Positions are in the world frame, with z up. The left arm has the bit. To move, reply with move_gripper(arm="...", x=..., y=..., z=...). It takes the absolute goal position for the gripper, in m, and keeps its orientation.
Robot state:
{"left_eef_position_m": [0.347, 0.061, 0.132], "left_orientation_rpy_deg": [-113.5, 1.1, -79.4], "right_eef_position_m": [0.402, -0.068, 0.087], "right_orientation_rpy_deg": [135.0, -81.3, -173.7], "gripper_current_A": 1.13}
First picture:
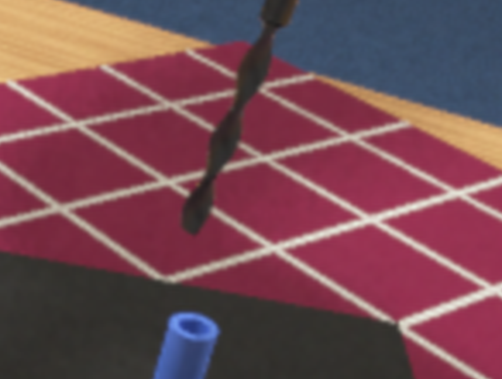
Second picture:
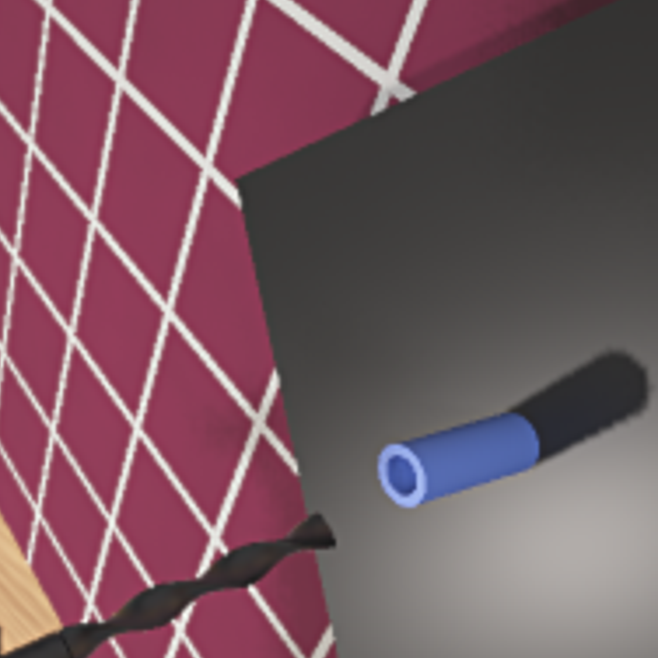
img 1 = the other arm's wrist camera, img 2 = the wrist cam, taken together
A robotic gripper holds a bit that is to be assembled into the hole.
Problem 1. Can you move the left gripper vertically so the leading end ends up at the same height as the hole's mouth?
move_gripper(arm="left", x=0.347, y=0.061, z=0.113)
